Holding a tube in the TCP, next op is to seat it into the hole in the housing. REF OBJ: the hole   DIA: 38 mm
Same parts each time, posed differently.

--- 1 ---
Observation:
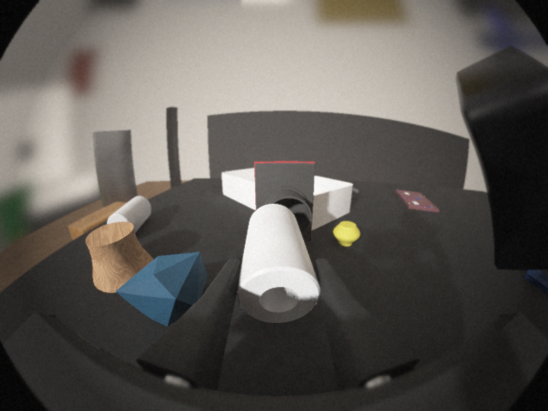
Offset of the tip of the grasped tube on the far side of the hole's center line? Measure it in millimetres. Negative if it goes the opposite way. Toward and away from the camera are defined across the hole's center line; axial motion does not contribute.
-3.0
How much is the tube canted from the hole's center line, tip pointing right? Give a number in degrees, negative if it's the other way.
1
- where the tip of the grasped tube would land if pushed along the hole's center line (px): (272, 219)

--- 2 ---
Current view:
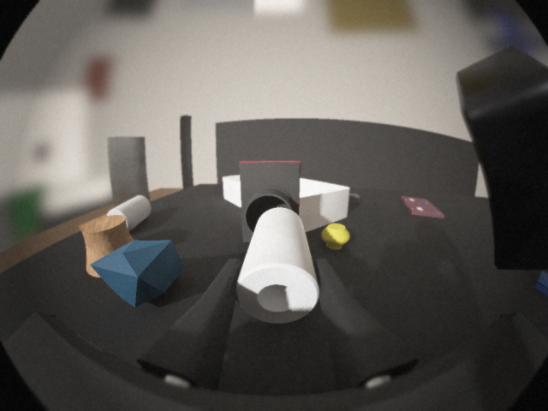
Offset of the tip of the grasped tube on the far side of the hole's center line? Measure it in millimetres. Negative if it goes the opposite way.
5.3
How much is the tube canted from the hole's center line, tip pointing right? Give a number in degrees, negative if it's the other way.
2
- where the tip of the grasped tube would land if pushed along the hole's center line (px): (279, 224)

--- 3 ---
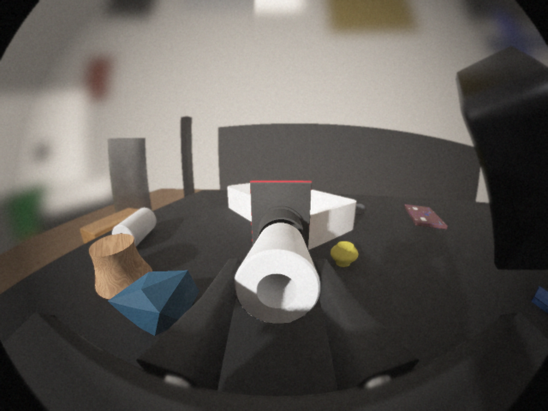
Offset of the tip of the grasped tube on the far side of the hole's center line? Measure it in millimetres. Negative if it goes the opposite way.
0.1
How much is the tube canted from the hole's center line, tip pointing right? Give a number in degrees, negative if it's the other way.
2
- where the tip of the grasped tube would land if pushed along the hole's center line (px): (280, 240)

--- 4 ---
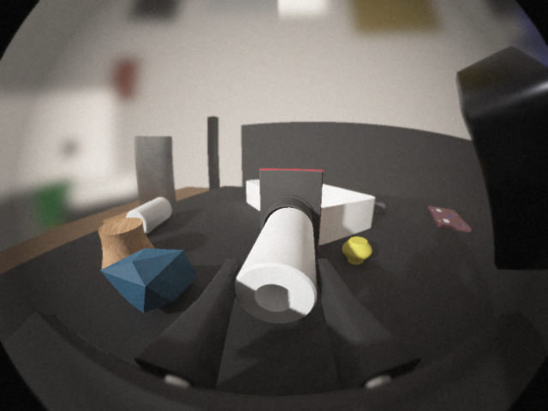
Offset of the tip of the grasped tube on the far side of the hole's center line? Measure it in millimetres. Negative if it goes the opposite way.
-1.0
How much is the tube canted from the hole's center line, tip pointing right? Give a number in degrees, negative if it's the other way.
0
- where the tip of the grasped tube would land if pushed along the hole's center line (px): (289, 229)

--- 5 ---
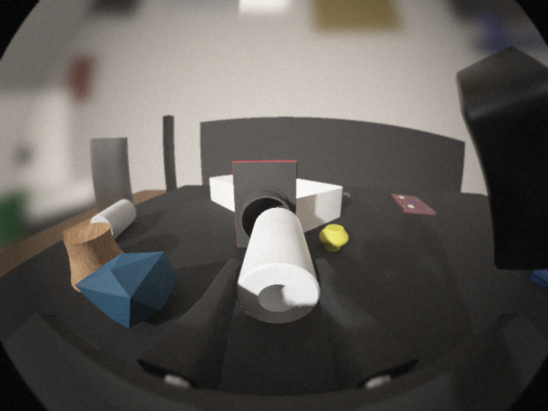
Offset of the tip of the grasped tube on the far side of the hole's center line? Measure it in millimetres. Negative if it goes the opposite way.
7.9
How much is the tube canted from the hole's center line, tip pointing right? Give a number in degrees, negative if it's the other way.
5
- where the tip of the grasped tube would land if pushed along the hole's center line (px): (277, 229)

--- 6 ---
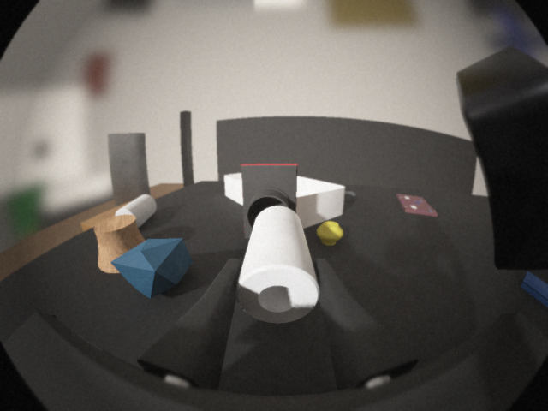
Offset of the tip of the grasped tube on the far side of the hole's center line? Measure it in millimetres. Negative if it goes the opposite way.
-1.9
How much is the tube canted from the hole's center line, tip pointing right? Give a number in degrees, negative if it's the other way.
0
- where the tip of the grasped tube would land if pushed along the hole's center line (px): (277, 215)

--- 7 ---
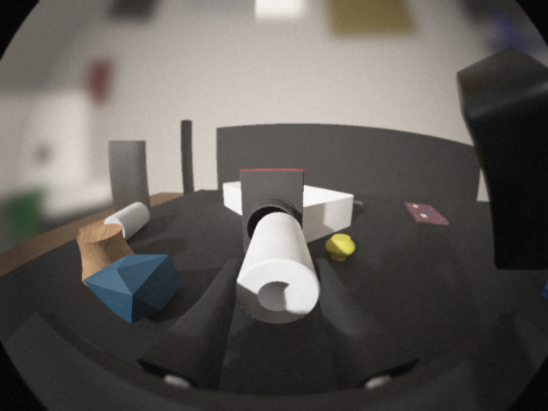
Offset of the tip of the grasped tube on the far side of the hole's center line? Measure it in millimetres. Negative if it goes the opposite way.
3.5
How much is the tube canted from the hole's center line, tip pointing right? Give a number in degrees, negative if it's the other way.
0
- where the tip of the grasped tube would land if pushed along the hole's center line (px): (278, 234)
